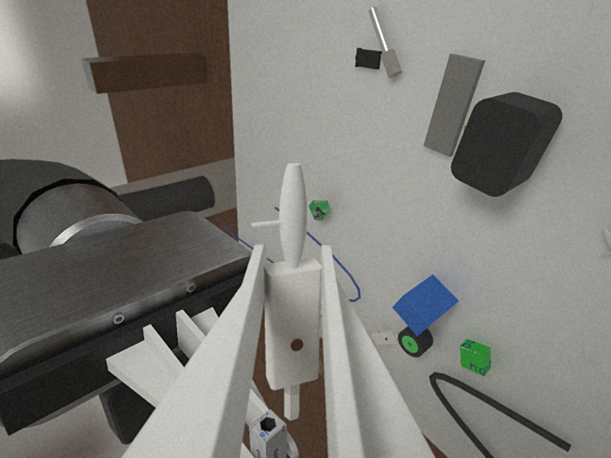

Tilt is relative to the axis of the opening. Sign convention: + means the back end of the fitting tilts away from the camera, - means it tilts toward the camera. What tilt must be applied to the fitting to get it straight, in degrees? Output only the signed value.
-3.5

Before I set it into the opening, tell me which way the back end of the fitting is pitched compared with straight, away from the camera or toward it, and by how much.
Away from the camera by 3.5°

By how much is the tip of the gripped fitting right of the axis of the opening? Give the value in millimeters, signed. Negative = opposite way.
+7.8

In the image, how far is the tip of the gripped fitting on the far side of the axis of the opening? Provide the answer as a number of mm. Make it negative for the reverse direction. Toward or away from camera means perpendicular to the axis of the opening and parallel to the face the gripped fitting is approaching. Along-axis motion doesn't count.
+0.8

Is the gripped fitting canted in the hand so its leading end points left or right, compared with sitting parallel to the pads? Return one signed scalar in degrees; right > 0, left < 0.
-0.8
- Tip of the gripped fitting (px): [291, 414]
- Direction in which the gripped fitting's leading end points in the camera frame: [-0.02, 0.94, 0.34]
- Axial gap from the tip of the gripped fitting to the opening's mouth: 3.1 mm
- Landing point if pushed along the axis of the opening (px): [291, 421]
